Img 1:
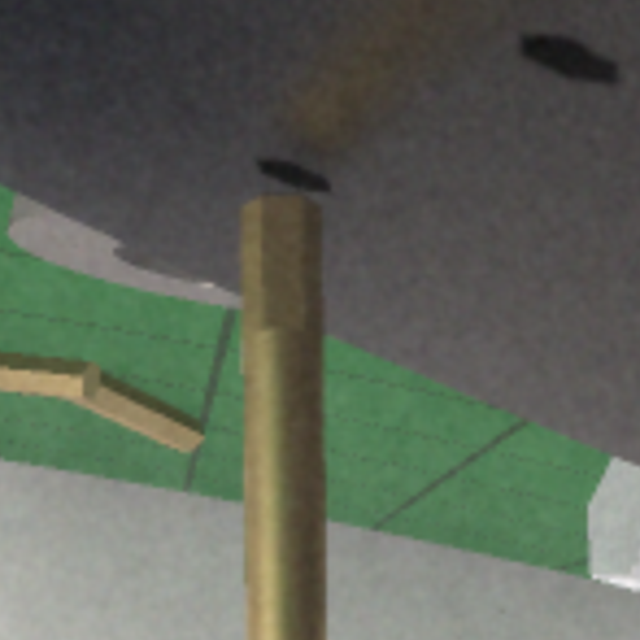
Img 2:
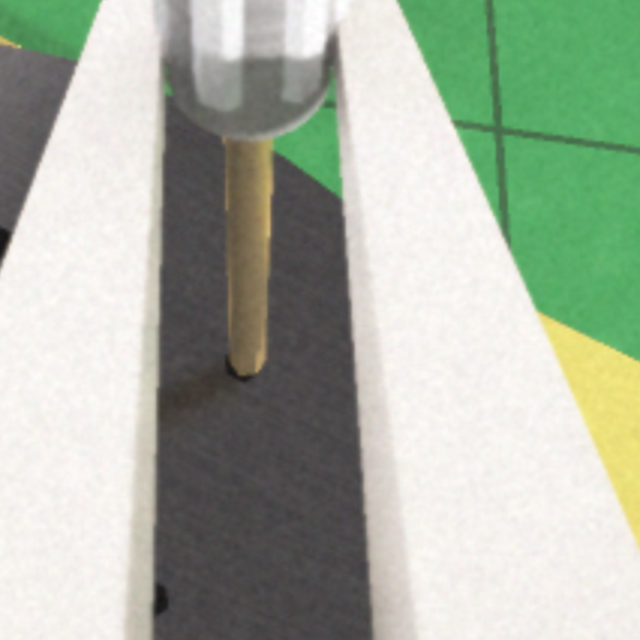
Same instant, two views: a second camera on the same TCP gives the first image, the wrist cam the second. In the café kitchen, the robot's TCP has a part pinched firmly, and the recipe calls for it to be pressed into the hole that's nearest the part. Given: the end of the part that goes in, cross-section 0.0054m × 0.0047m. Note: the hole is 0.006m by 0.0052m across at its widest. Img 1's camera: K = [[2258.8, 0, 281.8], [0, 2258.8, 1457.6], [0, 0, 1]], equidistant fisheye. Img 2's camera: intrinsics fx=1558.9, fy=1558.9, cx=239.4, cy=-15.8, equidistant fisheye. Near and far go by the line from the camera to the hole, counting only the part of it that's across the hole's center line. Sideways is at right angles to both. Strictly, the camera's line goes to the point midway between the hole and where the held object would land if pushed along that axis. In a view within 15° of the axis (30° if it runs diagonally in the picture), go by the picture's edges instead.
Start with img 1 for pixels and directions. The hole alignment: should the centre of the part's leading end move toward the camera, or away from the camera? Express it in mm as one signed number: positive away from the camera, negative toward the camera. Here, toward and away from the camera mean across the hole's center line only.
0.3
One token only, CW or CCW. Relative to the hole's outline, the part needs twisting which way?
CW
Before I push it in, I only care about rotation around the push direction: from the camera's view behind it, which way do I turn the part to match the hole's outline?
Clockwise
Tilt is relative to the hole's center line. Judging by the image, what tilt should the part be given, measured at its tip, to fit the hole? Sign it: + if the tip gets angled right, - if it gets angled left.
20°
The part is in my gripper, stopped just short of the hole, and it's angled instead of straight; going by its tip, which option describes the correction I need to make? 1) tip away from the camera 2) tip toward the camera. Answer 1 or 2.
2
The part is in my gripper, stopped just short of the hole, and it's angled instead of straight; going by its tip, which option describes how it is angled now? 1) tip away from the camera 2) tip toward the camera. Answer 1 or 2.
1
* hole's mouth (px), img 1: (293, 175)
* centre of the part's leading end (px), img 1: (281, 202)
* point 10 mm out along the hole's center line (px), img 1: (243, 304)
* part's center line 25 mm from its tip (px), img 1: (285, 552)
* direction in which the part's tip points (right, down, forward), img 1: [-0.01, -0.97, -0.23]
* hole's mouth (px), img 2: (241, 364)
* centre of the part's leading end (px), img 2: (247, 361)
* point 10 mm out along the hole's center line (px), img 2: (265, 340)
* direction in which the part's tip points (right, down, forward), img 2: [0.00, 0.56, 0.83]
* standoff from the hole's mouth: 2.3 mm
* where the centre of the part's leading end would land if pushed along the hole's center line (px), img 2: (242, 366)
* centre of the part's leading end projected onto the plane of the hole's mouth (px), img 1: (292, 174)
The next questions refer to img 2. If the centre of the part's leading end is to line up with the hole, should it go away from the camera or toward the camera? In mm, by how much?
away, 0.2 mm
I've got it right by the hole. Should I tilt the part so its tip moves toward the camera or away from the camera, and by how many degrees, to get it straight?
Tip toward the camera, 15°
